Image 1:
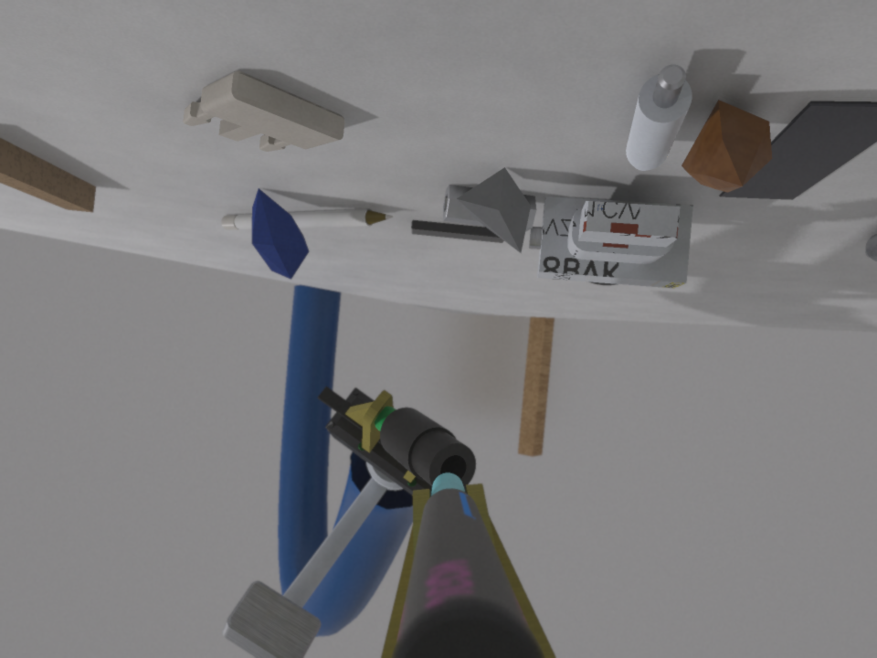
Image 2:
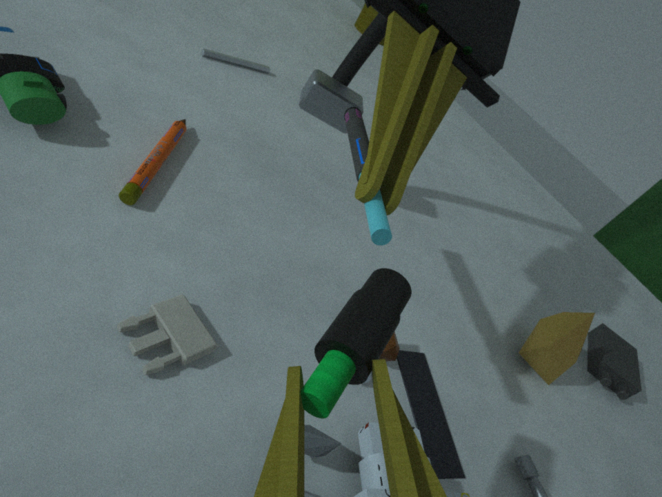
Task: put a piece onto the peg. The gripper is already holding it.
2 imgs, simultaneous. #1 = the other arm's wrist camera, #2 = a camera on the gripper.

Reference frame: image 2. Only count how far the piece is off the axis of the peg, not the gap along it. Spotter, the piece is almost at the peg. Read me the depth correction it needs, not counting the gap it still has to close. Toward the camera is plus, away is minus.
+4 mm
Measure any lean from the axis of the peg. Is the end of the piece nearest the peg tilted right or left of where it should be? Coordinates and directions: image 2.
right
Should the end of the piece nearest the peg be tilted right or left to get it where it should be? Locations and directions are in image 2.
left
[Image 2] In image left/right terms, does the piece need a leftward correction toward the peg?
No
